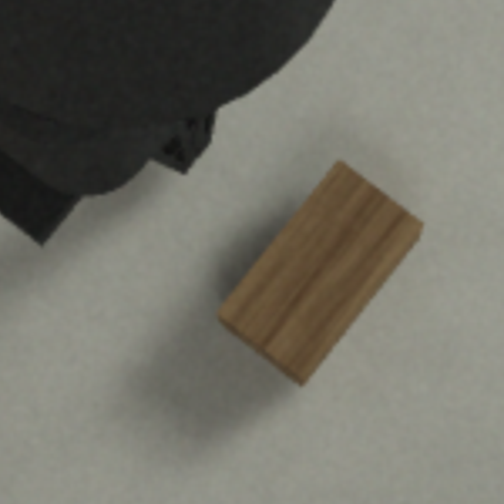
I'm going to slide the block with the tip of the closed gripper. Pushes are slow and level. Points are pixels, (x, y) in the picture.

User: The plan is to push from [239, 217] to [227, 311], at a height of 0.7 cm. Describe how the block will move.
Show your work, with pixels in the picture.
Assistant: In the picture, it goes mostly down.
The center of mass is at [320, 274].
The push's line passes left of the center of mass.
Pushing down, left of the center of mass, turns it counterclockwise.
Answer: It slides, and turns counterclockwise by about 10° (seen from above).
